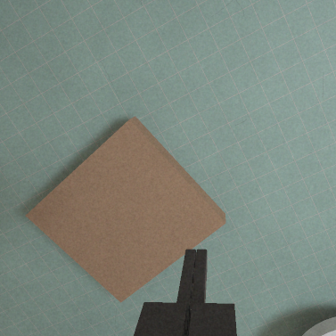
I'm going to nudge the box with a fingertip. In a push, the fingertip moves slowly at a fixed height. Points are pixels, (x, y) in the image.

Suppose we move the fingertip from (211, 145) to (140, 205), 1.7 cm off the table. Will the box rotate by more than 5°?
No
